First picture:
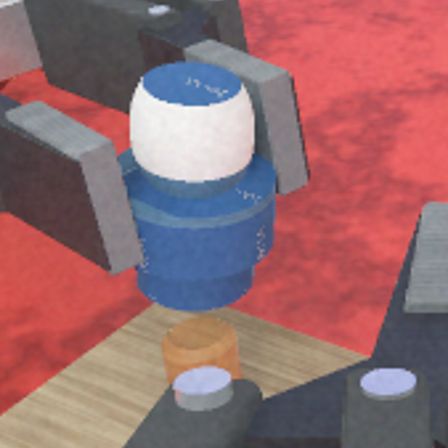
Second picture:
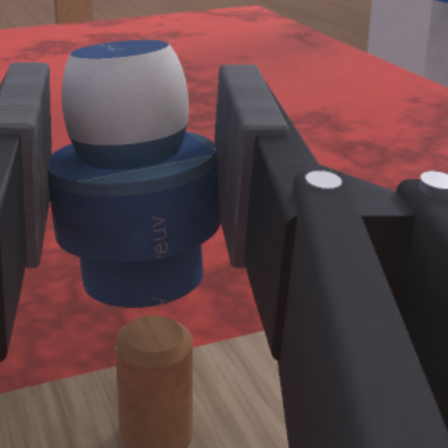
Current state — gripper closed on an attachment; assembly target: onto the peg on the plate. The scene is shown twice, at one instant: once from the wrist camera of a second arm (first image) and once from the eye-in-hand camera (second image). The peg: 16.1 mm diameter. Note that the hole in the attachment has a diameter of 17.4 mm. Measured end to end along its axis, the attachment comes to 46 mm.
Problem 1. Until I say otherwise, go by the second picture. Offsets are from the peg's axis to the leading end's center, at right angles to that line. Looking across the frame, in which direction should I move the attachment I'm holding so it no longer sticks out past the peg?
To the right.

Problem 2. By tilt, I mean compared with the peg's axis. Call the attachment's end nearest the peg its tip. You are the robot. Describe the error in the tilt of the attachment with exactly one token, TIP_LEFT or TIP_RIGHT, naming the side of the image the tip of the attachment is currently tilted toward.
TIP_RIGHT

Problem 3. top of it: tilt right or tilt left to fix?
right

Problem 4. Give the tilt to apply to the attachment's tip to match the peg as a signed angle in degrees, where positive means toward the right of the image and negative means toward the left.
-4°

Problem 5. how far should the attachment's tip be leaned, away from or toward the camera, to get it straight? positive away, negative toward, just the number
+6°
